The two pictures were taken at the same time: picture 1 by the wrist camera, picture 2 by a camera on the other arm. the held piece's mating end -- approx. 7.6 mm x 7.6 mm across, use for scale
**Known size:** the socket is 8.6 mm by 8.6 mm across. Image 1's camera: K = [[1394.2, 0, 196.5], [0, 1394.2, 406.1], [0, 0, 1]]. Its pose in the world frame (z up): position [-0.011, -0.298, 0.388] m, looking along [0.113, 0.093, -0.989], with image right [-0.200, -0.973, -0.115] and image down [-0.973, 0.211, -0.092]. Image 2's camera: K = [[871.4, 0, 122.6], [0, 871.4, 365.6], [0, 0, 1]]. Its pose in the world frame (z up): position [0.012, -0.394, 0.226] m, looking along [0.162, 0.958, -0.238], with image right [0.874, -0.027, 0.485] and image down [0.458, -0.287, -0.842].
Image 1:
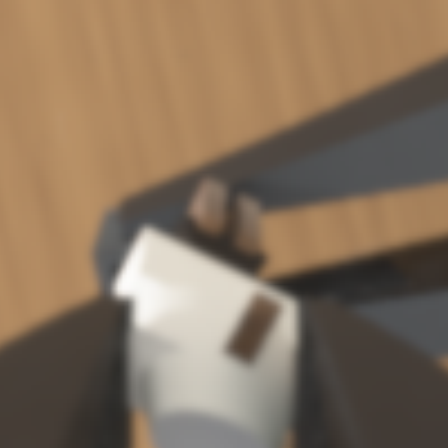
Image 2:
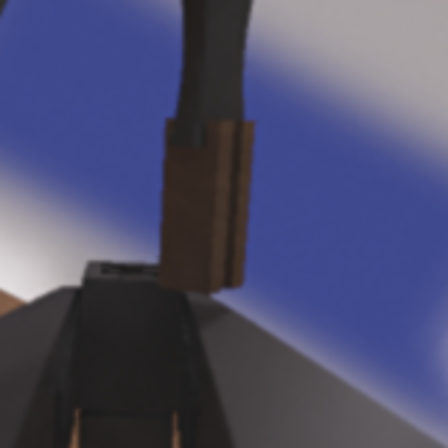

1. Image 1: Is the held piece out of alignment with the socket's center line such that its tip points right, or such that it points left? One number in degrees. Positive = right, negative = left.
0
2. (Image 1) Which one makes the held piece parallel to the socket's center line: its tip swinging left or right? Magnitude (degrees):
0 deg
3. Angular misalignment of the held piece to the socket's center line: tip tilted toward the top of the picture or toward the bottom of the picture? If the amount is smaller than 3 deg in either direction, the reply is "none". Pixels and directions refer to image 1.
none
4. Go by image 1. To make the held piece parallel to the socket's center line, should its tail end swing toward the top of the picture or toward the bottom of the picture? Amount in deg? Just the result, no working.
0 deg
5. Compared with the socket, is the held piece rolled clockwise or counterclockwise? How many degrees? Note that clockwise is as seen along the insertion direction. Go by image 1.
clockwise, 38 deg
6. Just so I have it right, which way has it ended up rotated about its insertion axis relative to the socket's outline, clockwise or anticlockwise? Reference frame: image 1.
Clockwise
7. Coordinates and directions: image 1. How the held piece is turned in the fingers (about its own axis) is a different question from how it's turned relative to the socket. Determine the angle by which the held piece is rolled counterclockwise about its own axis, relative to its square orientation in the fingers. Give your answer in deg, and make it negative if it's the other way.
-26
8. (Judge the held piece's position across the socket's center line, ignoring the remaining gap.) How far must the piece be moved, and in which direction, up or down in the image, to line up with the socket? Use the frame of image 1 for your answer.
10 mm down
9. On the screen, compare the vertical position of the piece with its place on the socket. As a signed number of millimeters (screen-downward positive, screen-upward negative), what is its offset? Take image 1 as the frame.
-10 mm
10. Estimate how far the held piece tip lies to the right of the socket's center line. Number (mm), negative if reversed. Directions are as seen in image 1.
9
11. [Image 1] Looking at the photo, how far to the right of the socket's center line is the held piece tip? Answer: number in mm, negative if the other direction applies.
9
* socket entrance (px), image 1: (149, 292)
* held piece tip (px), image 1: (219, 215)
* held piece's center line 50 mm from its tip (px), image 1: (216, 340)
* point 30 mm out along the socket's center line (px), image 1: (137, 368)
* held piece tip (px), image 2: (200, 287)
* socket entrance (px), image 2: (132, 269)
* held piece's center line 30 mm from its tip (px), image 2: (216, 24)
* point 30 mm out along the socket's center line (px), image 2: (142, 30)
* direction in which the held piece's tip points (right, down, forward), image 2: [-0.03, 0.96, 0.28]
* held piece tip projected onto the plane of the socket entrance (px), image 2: (200, 288)
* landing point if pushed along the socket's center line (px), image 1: (219, 215)
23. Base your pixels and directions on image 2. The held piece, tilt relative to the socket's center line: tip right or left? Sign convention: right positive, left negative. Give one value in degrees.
0
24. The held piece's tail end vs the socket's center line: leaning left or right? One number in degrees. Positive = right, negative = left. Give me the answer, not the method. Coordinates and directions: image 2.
0
